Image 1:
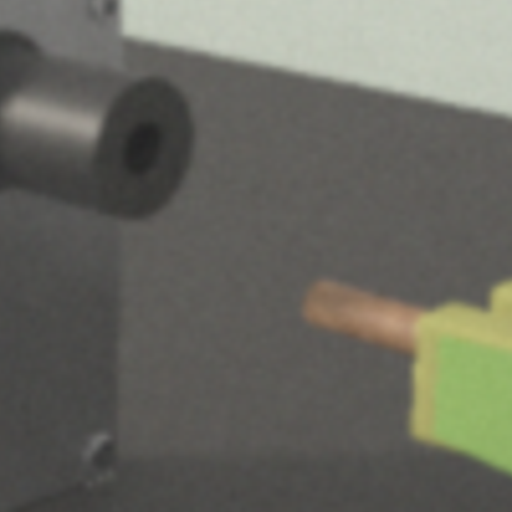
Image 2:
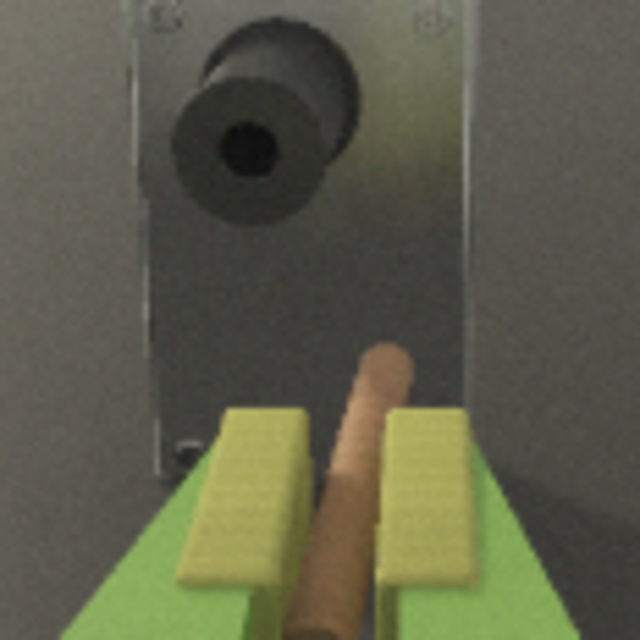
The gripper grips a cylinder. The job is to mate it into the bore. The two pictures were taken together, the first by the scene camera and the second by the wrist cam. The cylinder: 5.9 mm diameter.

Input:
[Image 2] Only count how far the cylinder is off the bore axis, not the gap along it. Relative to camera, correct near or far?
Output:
Near

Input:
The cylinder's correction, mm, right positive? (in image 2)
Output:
-23 mm

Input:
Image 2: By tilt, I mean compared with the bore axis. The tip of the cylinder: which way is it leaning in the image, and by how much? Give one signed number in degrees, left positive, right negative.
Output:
-2.2°

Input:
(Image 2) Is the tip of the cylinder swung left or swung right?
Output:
It's swung right.
